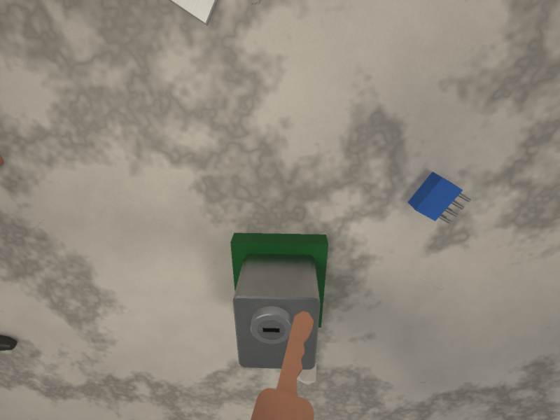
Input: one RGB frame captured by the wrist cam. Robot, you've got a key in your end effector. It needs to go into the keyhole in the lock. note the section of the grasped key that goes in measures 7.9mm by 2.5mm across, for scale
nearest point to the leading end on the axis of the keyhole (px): (269, 354)
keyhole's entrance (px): (271, 330)
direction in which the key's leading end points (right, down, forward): [0.26, -0.63, 0.73]
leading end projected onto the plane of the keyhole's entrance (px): (304, 290)
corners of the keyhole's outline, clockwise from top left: (262, 327), (279, 328), (279, 332), (262, 331)
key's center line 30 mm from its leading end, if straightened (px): (310, 387)
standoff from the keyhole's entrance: 13.3 mm
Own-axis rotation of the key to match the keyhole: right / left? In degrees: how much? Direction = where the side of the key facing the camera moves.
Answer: left, 1°
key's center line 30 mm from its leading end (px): (287, 396)
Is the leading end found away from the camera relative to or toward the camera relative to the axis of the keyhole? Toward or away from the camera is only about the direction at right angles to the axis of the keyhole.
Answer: toward
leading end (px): (305, 313)
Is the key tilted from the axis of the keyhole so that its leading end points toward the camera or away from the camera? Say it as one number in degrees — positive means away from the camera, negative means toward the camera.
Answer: -16
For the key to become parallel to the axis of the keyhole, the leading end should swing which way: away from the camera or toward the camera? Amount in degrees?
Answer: away, 16°
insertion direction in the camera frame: [0.04, -0.43, 0.90]
